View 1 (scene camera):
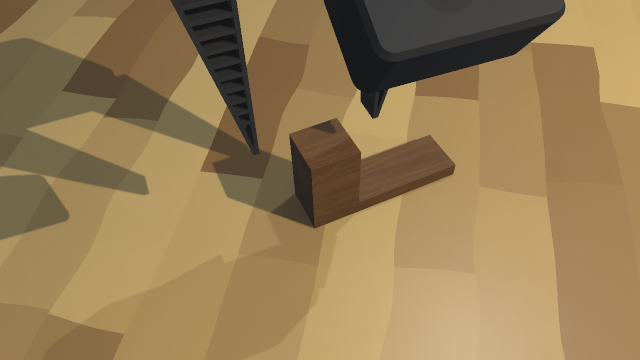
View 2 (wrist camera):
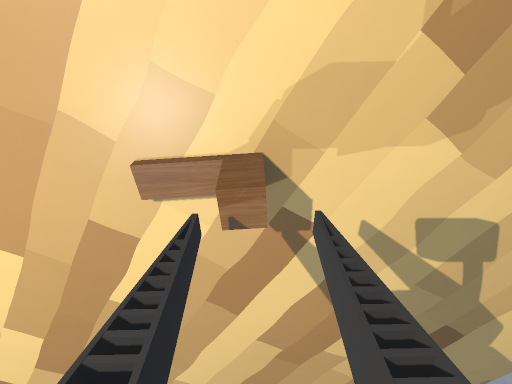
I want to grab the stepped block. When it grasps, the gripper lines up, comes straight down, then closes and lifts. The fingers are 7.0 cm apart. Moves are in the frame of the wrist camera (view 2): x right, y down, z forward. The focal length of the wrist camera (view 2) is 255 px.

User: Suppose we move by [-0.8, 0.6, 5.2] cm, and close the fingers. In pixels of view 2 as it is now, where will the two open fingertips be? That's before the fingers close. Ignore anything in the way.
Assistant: [203, 224] and [289, 222]

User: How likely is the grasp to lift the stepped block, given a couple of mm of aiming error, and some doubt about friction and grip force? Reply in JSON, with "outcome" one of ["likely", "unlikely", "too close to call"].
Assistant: {"outcome": "too close to call"}

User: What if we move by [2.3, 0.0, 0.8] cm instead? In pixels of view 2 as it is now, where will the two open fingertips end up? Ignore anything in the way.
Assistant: [238, 223] and [347, 220]

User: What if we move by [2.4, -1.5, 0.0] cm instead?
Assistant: [238, 200] and [352, 197]
